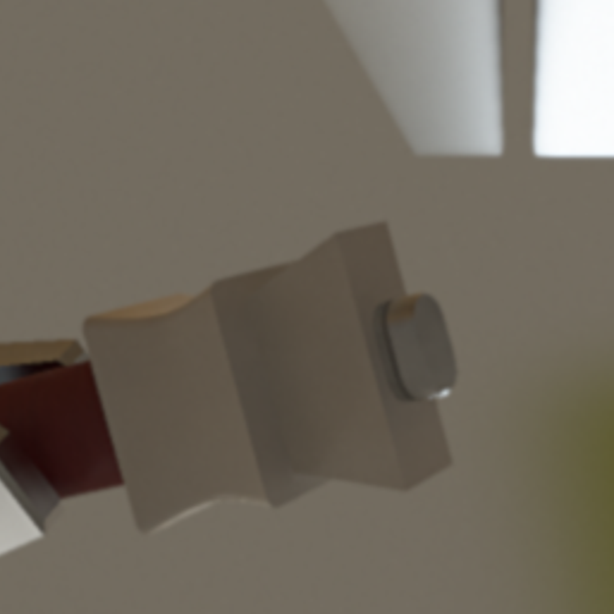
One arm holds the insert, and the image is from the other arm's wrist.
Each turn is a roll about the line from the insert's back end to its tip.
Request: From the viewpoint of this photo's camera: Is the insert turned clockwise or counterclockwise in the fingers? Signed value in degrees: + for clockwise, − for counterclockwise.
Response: 26
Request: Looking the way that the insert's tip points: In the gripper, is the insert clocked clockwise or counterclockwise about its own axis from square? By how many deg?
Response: 26 degrees counterclockwise
